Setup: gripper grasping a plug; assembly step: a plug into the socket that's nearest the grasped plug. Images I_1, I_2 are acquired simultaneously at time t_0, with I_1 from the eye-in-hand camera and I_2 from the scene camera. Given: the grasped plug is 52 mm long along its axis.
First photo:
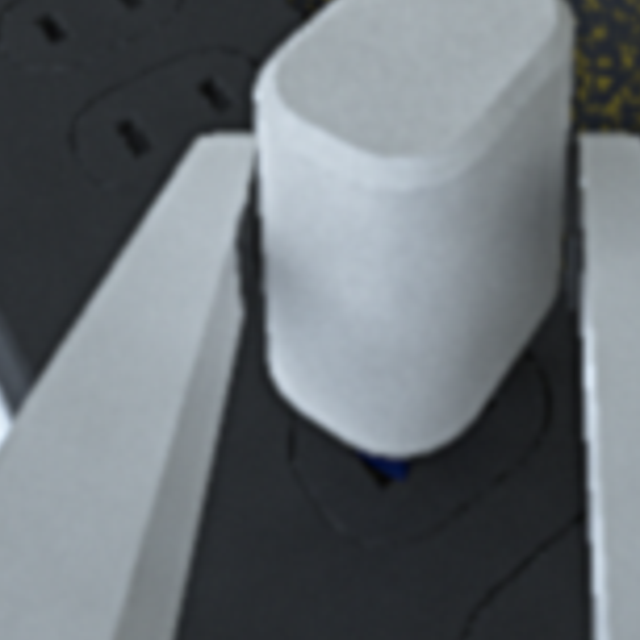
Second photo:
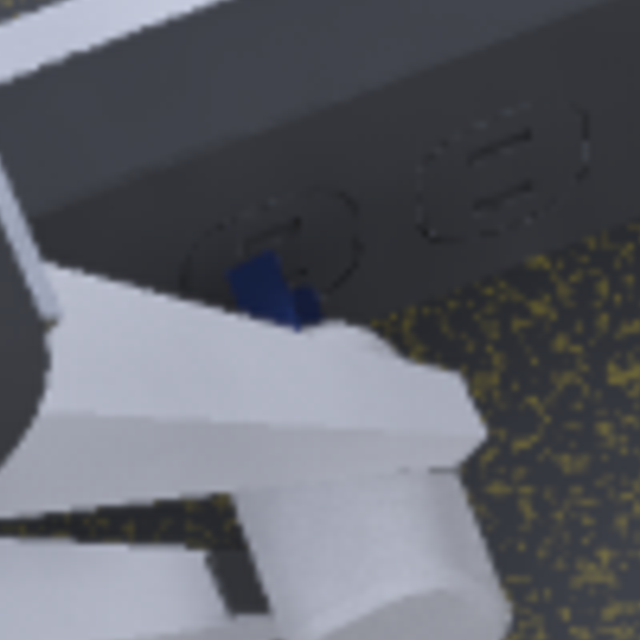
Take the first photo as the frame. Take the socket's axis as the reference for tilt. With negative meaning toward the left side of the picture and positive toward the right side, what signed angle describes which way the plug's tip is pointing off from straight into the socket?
-3°
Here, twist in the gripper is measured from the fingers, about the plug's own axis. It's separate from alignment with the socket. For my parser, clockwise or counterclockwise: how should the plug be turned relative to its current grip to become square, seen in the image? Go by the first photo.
counterclockwise
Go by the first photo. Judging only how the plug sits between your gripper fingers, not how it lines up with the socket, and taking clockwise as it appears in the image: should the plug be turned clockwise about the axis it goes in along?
No
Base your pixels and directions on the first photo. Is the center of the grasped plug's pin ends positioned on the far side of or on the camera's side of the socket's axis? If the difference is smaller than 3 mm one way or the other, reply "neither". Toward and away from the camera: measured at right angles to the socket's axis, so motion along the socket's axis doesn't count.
neither
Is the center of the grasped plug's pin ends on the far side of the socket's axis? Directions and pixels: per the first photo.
no
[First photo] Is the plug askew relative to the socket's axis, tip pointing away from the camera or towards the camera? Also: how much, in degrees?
2° away
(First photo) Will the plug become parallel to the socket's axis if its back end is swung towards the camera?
no
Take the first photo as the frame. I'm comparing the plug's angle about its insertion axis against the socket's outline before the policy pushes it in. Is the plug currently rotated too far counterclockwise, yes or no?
Yes.
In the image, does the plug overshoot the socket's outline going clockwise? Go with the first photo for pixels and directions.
No.
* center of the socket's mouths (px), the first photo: (421, 417)
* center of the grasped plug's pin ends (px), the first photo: (419, 415)
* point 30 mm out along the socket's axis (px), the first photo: (406, 210)
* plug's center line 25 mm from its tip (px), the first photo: (420, 248)
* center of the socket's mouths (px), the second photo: (272, 261)
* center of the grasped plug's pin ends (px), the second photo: (269, 277)
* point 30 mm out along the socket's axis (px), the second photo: (363, 461)
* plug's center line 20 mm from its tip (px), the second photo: (320, 416)
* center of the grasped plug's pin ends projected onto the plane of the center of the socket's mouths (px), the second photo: (261, 261)
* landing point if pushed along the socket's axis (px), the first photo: (420, 432)
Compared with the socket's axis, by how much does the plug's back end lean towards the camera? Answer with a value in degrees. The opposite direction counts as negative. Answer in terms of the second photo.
-1
